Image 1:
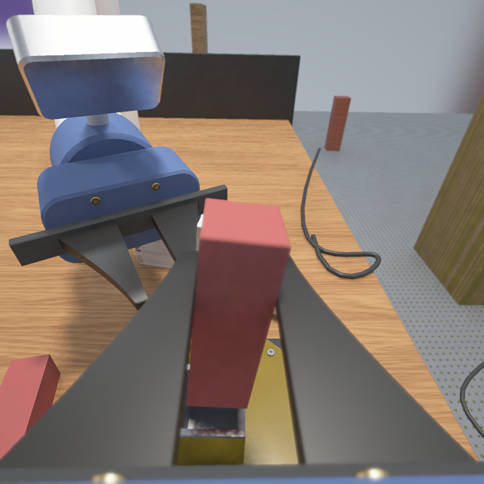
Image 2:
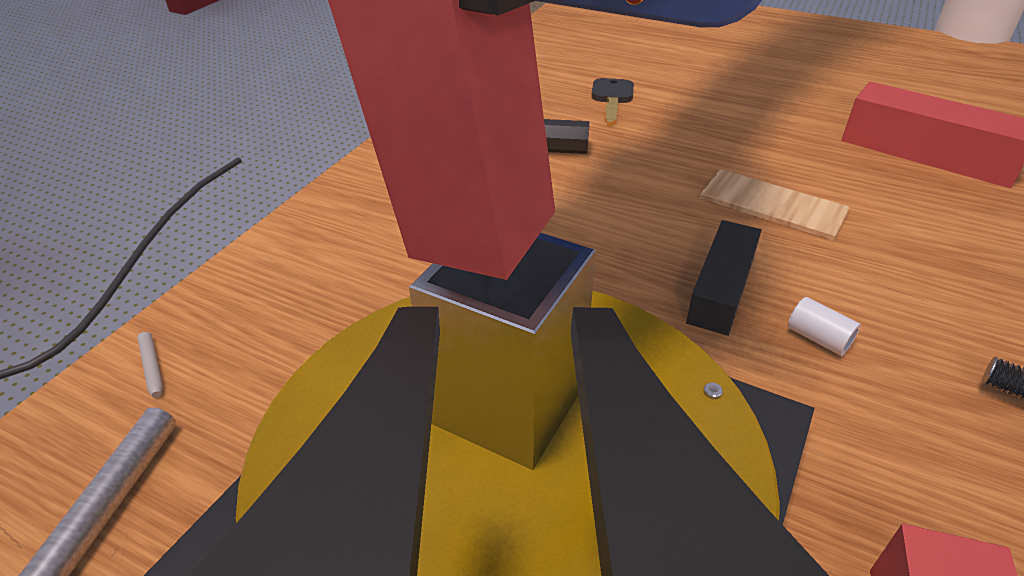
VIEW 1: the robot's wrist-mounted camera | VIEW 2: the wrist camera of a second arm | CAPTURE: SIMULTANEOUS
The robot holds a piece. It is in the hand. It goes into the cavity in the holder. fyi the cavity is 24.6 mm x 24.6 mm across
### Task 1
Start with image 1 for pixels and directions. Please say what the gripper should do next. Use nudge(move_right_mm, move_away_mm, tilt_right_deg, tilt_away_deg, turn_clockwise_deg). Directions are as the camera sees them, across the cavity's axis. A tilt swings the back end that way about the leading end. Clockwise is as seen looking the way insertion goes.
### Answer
nudge(-3.8, -2.2, -7, -3, 2)
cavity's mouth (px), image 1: (209, 397)
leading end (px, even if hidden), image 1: (217, 380)
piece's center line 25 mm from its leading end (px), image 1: (224, 339)
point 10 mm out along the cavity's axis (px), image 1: (208, 384)
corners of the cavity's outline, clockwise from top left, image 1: (184, 369), (239, 370), (238, 429), (174, 428)
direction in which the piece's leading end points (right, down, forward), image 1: [-0.13, 0.83, 0.53]
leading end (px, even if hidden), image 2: (483, 236)
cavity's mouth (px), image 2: (505, 266)
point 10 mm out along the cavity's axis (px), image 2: (504, 229)
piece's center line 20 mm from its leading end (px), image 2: (465, 152)
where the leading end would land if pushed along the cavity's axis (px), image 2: (485, 268)
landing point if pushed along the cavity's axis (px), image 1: (218, 391)
